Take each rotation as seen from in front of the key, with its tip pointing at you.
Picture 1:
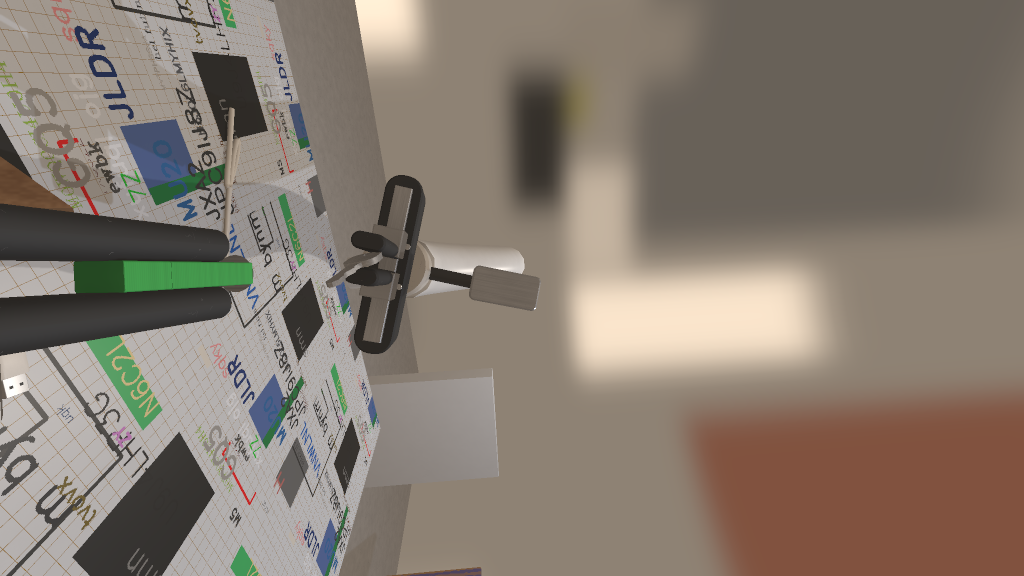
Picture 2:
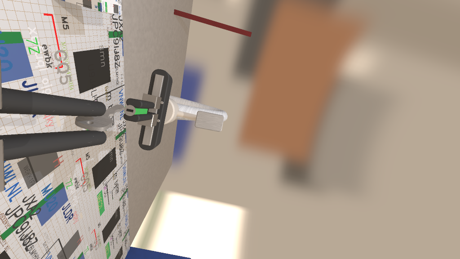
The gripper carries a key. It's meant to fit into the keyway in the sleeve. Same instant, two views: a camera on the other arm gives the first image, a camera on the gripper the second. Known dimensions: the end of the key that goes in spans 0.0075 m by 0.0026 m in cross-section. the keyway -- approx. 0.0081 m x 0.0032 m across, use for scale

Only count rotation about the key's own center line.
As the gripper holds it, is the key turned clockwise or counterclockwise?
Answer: counterclockwise
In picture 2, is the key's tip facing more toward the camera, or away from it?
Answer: away
